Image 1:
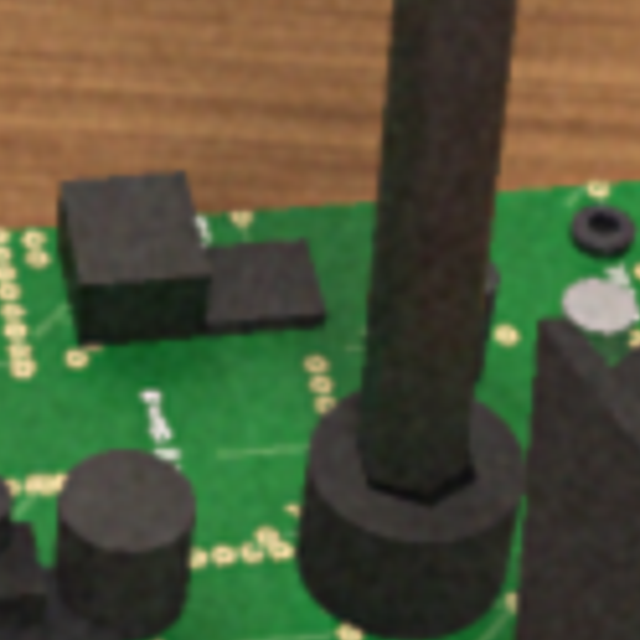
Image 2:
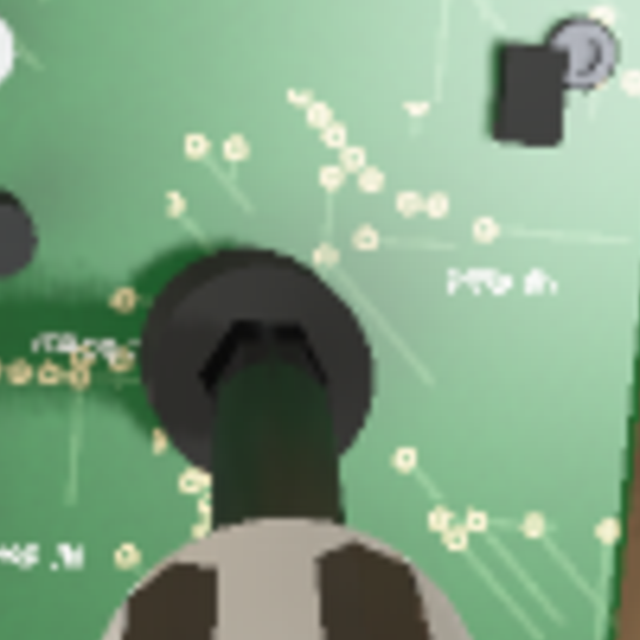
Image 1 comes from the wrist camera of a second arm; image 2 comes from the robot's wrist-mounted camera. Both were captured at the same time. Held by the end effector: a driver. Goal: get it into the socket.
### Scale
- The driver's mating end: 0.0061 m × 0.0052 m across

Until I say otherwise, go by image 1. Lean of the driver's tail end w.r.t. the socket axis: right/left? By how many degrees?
left, 3°
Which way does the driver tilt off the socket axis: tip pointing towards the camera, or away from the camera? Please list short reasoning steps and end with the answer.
If it were straight, the driver would be seen about 43° from end-on
It's seen about 48° from end-on
Its tail end leans 48 - 43 = 5° away from the camera, so its tip points towards the camera
Answer: towards
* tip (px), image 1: [410, 461]
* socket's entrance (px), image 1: [416, 460]
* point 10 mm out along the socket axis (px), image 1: [438, 331]
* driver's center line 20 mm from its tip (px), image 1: [439, 164]
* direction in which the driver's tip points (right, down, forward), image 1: [-0.01, 0.73, 0.68]
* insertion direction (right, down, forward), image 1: [-0.04, 0.66, 0.75]
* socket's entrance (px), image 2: [263, 379]
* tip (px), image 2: [270, 390]
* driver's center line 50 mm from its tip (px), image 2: [280, 575]
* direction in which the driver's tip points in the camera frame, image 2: [-0.08, -0.30, 0.95]
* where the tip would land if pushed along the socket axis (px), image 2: [269, 389]
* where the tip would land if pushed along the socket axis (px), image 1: [409, 466]
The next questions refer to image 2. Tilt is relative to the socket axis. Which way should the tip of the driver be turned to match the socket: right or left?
Left
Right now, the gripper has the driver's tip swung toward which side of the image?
Right
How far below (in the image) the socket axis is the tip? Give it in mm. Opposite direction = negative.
0.5
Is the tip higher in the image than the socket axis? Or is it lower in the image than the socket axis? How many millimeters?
lower, 0.5 mm
